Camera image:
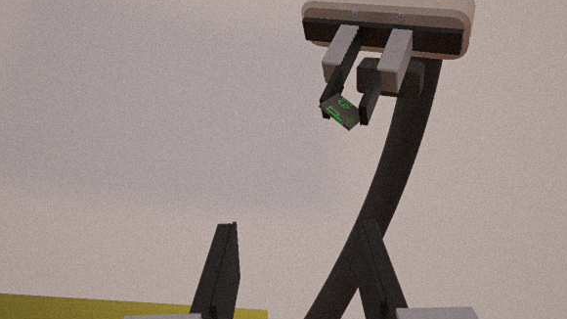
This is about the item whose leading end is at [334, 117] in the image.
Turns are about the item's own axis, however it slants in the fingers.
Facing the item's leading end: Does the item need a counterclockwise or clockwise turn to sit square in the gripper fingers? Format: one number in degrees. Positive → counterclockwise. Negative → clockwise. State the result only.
30
